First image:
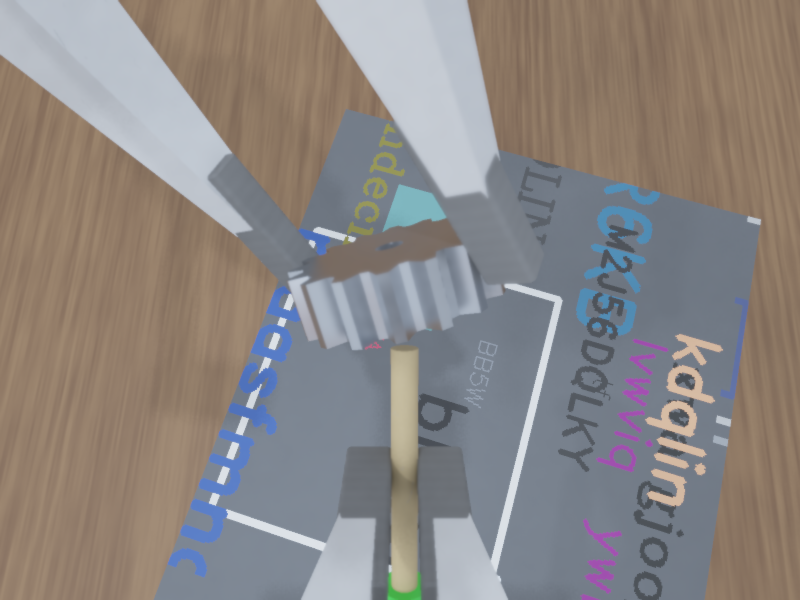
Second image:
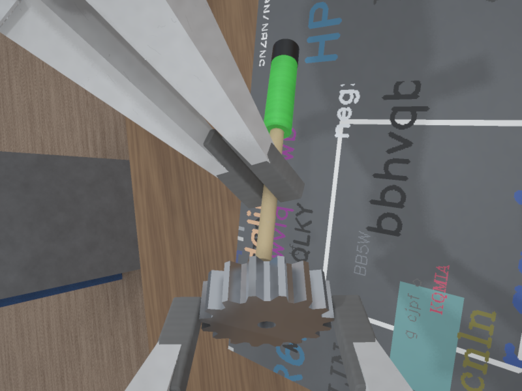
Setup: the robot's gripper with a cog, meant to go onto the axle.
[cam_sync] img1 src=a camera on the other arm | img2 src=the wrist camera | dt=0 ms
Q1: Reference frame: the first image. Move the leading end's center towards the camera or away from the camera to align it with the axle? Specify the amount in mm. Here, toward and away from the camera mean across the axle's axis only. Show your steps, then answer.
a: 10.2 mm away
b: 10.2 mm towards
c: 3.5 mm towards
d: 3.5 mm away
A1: The first image: leading end at (405, 303), axle at (404, 348)
The second image: leading end at (266, 288), axle at (263, 260)
Let g be the gap along the axis, d the offset away from the first image's camera, and s the offset to the right in the first image
s ≈ 0.1 mm
In the first image it looks 9.4 mm out along the axis: 0.97 g + 0.23 d = 9.4
In the second image it looks 2.1 mm across the axis (right is positive): 0.63 d - 0.78 s = 2.1
Solving: g = 8.9 mm, d = 3.5 mm
Answer: c
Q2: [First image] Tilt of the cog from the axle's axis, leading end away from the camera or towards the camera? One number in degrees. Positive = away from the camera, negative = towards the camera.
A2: 9
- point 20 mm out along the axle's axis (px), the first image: (404, 251)
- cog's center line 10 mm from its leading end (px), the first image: (392, 258)
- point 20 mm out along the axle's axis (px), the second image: (256, 320)
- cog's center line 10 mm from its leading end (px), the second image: (266, 316)
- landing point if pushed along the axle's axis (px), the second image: (268, 263)
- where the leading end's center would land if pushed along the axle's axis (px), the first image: (405, 344)
